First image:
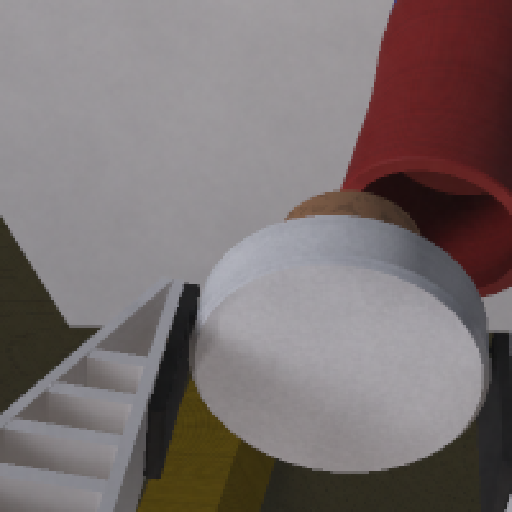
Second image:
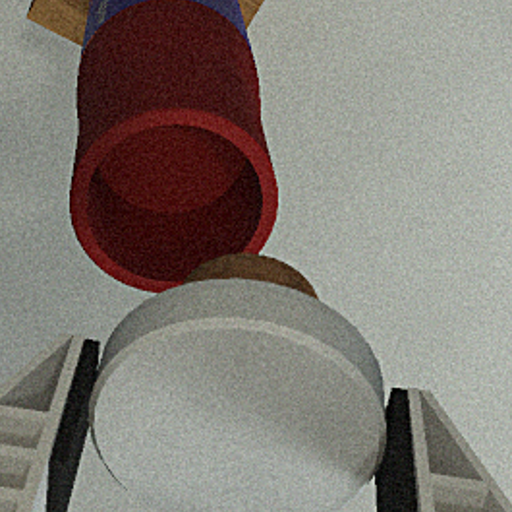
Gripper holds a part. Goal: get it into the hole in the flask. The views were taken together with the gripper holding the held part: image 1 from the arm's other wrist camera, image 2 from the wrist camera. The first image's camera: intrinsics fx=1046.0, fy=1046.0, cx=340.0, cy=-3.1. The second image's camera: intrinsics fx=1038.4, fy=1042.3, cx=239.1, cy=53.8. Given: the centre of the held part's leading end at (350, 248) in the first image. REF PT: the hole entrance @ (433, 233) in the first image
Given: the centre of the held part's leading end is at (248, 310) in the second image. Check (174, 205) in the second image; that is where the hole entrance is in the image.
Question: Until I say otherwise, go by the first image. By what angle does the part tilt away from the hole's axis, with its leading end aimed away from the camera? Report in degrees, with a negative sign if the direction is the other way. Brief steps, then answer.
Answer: If it were straight, the part would be seen about 50° from end-on
It's seen about 42° from end-on
Its tail end leans 50 - 42 = 8° toward the camera, so its leading end points away from the camera
Answer: 8
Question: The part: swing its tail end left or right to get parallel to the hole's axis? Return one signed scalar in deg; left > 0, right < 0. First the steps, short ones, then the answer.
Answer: Leading end at (350, 248)
20 mm back along its center line: (340, 345)
If it were straight, that would be at (318, 354)
The difference has a component of 19.5 px right
At about 7.09 px/mm, that's 19.5 / 7.09 = 2.8 mm
Its tail end leans asin(2.8 / 20) = 8° that way, so its leading end points left
Answer: 8
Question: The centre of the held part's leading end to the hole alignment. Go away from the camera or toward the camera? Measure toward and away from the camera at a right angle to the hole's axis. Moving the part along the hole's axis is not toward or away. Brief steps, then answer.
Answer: The first image: leading end at (350, 248), hole at (433, 233)
The second image: leading end at (248, 310), hole at (174, 205)
Let g be the gap along the axis, d the offset away from the first image's camera, and s the offset to the right in the first image
s ≈ -12.6 mm
In the first image it looks 5.4 mm out along the axis: 0.75 g + 0.66 d + 0.03 s = 5.4
In the second image it looks 17.3 mm out along the axis: 0.48 g - 0.86 d - 0.17 s = 17.3
Solving: g = 15.6 mm, d = -8.9 mm
Answer: away
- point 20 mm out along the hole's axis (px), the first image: (412, 327)
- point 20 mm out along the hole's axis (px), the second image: (178, 269)
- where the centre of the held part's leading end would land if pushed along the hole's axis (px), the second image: (239, 258)
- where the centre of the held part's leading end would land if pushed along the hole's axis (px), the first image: (371, 178)
